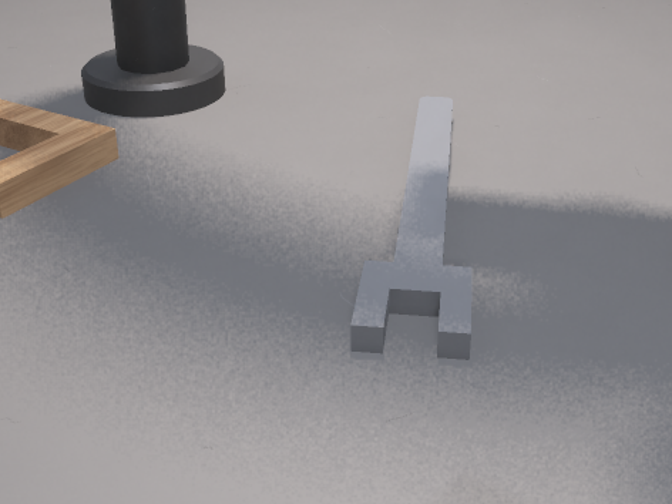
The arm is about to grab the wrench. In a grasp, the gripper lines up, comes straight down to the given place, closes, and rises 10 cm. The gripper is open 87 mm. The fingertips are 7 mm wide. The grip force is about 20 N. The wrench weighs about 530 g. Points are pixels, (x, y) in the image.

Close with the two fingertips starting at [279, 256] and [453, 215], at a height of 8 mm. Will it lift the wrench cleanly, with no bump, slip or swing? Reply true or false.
false
